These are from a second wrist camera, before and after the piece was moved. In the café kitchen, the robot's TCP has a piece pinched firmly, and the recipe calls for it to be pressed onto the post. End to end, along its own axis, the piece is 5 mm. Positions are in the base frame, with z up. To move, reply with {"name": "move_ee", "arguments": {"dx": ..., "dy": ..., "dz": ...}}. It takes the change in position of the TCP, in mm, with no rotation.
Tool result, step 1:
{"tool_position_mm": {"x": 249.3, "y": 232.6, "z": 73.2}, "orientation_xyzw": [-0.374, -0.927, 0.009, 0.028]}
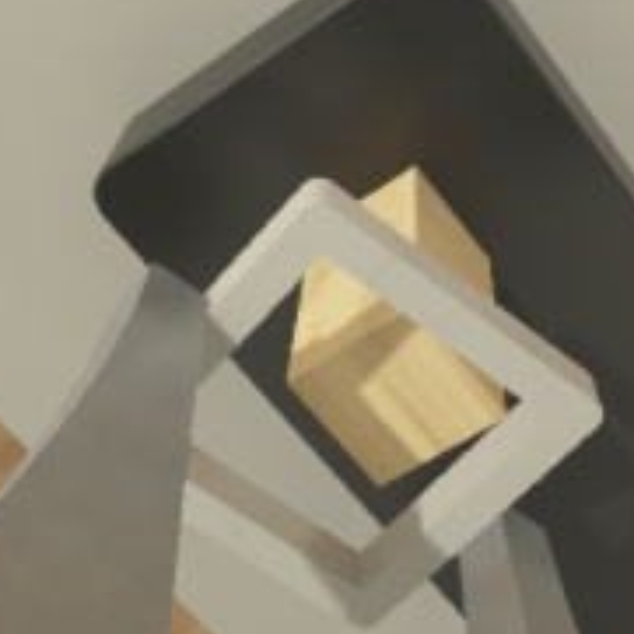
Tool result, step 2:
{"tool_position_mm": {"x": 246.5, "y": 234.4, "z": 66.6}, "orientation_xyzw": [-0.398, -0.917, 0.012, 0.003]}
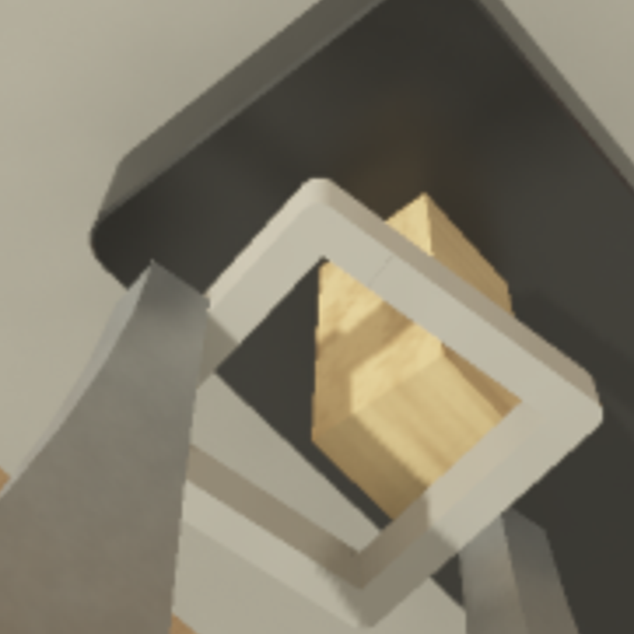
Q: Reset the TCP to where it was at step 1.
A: {"name": "move_ee", "arguments": {"dx": 2.8, "dy": -1.8, "dz": 6.6}}
